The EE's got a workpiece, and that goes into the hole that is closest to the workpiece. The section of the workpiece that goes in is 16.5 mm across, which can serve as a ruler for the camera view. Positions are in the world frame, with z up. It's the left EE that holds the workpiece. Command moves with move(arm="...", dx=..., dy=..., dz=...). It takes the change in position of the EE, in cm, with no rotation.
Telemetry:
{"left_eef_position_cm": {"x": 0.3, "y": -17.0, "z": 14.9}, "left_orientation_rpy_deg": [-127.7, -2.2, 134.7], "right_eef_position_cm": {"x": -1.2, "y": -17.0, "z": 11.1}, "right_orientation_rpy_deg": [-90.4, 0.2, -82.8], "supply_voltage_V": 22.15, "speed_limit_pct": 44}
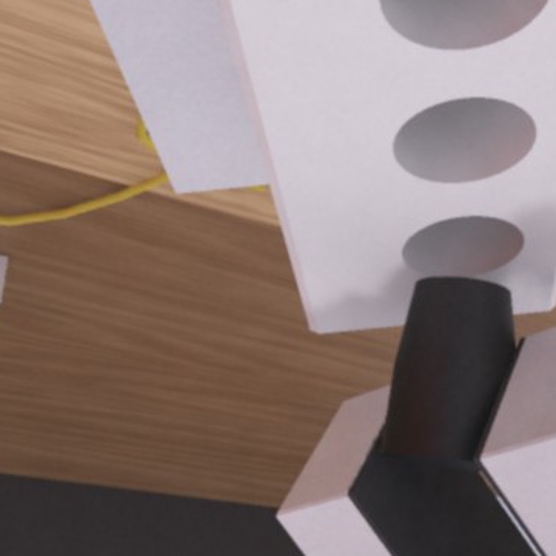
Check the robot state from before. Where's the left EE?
{"x": 0.3, "y": -17.0, "z": 14.9}
